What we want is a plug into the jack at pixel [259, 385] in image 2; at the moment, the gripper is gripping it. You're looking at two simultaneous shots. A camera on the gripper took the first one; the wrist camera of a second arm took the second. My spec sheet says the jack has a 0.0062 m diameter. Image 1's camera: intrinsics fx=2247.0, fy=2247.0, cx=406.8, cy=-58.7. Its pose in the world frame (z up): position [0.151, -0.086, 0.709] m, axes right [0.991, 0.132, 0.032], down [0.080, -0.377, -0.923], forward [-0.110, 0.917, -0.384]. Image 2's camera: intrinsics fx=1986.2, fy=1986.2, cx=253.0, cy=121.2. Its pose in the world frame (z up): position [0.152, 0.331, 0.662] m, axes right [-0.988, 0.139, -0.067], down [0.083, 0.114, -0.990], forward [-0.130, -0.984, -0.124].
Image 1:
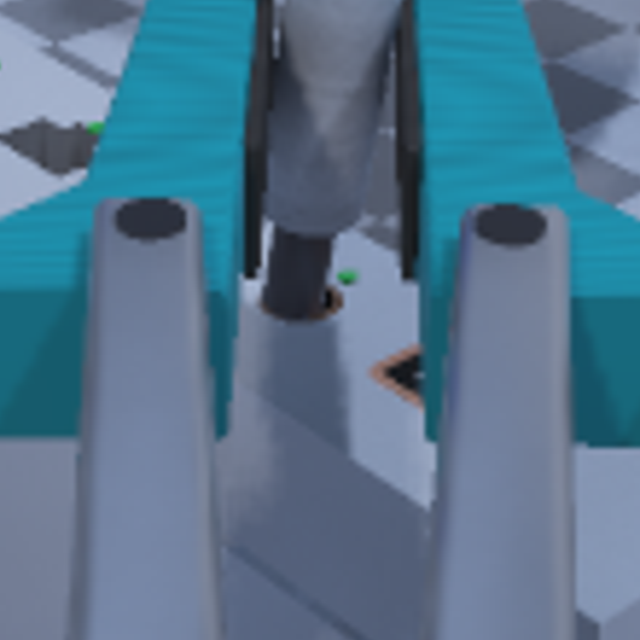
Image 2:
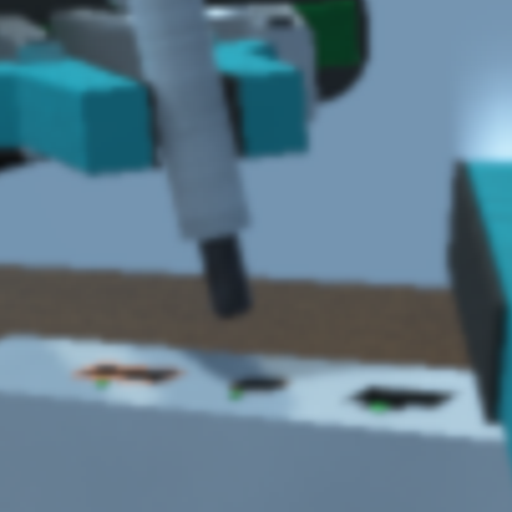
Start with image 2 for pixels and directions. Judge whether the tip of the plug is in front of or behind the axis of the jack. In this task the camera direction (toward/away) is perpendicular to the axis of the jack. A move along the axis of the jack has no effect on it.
behind
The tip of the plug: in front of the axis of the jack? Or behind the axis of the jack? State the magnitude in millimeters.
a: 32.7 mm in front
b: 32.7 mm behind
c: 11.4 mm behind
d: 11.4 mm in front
c
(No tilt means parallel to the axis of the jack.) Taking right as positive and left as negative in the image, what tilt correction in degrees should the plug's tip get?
-8°
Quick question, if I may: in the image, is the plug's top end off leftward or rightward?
It is off 8° leftward.
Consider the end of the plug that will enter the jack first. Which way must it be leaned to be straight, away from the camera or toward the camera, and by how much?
Away from the camera, 3°
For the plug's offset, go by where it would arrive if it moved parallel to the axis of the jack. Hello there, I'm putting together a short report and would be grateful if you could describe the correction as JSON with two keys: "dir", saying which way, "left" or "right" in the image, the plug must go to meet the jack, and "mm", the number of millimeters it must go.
{"dir": "right", "mm": 2.5}
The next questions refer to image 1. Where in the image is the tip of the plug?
(291, 307)
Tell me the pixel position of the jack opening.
(301, 300)
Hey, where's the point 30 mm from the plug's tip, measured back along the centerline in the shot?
(341, 10)
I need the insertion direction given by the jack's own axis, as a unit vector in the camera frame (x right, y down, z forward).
[-0.03, 0.92, 0.38]
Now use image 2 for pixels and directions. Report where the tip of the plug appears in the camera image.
(234, 315)
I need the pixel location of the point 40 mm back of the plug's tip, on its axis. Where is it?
(168, 14)
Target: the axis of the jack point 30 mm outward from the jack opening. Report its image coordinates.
(243, 147)
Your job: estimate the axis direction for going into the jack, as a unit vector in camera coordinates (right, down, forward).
[0.07, 0.99, 0.12]
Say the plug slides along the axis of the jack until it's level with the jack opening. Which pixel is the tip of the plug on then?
(238, 364)
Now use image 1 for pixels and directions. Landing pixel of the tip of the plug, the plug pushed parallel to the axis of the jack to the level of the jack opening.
(290, 370)
